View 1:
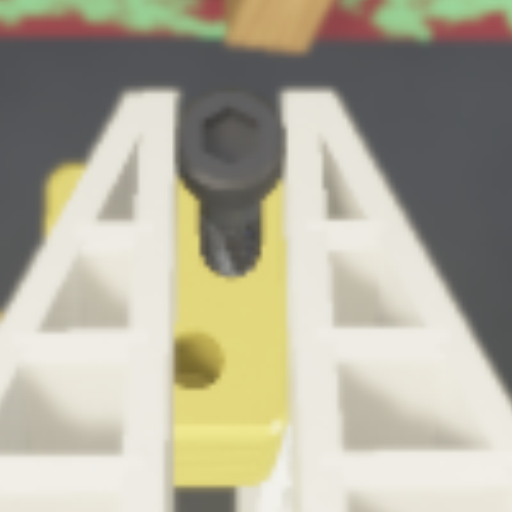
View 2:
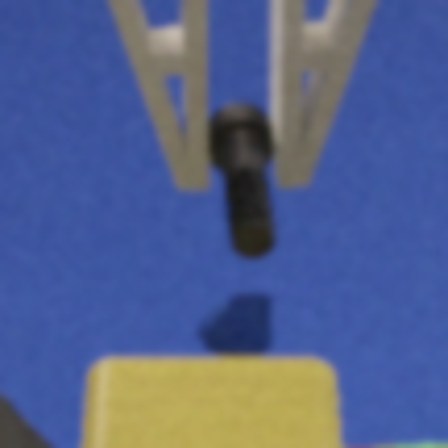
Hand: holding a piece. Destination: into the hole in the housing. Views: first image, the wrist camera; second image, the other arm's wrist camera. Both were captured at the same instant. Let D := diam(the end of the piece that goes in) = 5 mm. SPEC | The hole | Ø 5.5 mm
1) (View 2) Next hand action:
Tilt the piece's back end 3° to the right, pivoting on its tip. Move the piece 2 mm to the left. Then slide it straight in.
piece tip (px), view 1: [230, 249]
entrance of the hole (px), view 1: [193, 360]
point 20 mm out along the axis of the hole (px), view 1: [204, 277]
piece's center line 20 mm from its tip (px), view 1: [230, 138]
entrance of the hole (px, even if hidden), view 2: [238, 407]
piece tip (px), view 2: [253, 242]
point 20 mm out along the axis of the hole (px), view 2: [235, 268]
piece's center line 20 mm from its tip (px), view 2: [239, 131]
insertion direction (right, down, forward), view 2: [0.00, 0.70, -0.71]
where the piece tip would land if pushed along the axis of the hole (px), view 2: [258, 410]
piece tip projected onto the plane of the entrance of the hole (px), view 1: [214, 355]
